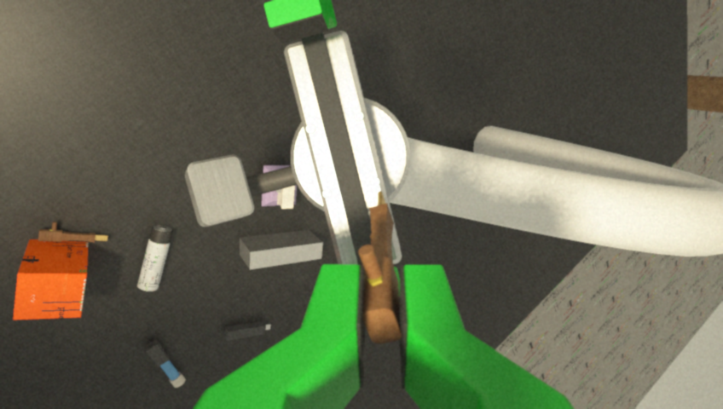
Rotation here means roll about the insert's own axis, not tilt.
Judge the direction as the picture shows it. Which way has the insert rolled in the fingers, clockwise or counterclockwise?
counterclockwise
